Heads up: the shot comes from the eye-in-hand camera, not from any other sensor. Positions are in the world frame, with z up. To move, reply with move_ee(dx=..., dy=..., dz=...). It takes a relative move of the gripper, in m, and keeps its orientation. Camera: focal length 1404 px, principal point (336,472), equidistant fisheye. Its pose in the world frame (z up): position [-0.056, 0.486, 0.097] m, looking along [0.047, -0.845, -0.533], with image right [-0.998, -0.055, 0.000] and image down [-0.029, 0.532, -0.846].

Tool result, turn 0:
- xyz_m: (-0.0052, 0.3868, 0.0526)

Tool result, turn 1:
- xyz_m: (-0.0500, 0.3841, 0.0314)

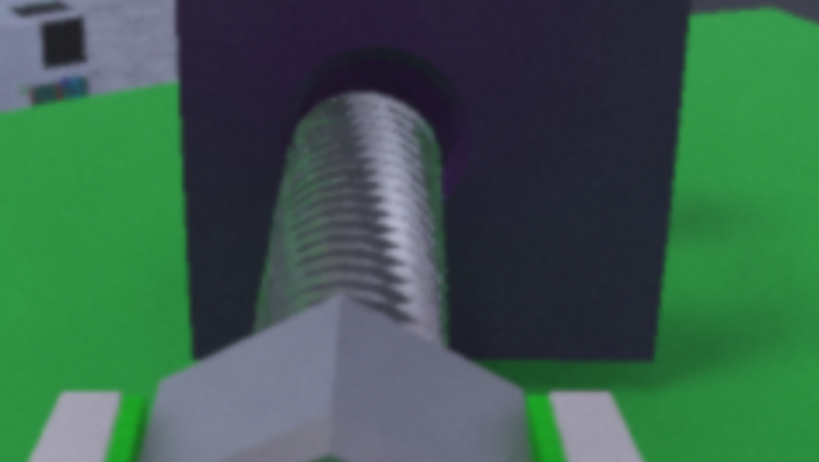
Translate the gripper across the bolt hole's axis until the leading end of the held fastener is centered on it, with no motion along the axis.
move_ee(dx=-0.0017, dy=-0.0001, dz=0.0015)
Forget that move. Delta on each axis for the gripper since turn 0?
(-0.0448, -0.0027, -0.0212)
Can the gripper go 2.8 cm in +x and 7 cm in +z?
move_ee(dx=0.0280, dy=0.0000, dz=0.0700)
